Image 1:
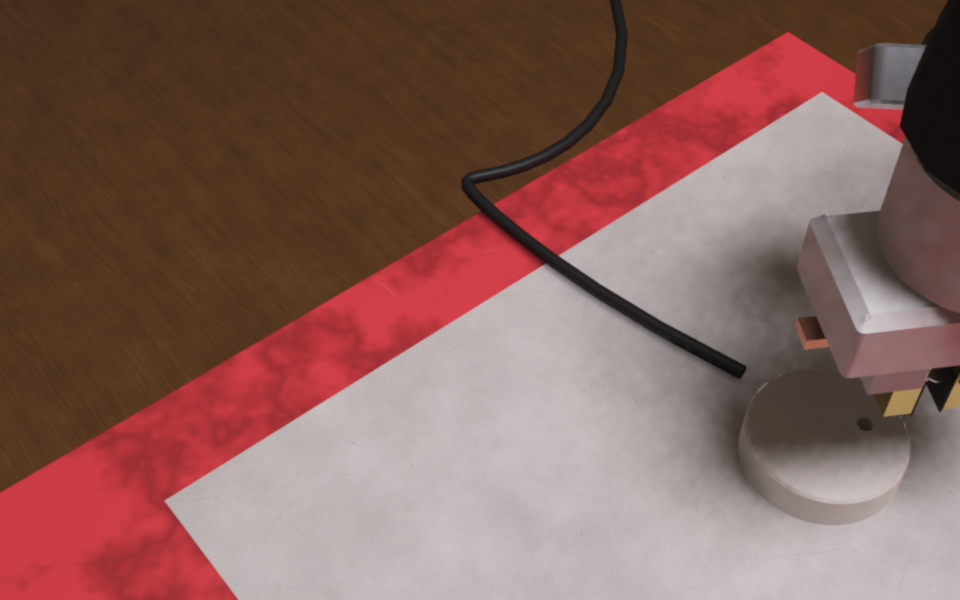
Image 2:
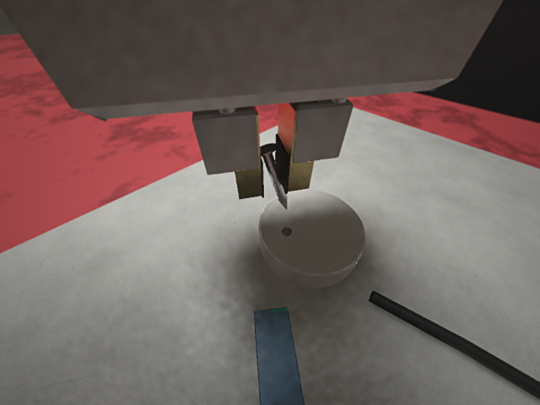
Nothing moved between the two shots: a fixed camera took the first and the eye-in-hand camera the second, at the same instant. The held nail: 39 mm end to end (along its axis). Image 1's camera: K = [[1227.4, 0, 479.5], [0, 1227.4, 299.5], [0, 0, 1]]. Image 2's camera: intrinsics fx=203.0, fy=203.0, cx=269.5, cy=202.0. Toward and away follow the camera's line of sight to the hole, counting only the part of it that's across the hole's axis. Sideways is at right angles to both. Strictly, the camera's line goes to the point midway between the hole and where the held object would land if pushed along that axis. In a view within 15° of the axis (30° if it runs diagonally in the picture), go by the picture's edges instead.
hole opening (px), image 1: [865, 423]
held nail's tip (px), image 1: [878, 406]
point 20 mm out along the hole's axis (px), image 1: [876, 395]
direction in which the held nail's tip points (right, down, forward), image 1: [-0.29, 0.46, 0.84]
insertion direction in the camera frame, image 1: [0.01, 0.65, 0.76]
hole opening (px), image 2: [286, 230]
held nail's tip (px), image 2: [286, 209]
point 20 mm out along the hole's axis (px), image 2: [288, 210]
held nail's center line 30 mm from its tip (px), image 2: [270, 164]
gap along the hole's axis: 17 mm
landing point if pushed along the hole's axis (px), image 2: [284, 226]
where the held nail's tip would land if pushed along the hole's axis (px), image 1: [868, 430]
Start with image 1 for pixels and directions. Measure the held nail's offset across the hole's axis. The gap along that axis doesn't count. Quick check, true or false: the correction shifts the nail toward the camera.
False
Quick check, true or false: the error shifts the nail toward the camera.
True
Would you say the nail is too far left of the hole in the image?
No
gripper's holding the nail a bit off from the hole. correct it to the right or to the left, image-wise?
to the left
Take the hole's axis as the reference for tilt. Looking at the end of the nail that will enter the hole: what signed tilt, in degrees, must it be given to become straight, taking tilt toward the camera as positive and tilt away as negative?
2°
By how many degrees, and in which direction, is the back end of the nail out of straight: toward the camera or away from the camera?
2°, toward the camera
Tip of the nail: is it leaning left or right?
Left.
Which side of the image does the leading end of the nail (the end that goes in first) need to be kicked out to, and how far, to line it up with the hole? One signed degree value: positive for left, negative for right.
-21°
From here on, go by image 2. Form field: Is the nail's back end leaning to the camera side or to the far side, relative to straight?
The back end leans 8° to the far side.
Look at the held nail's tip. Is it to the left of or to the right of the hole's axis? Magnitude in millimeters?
left, 1 mm
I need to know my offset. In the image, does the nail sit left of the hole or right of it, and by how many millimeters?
Left of it, 1 mm
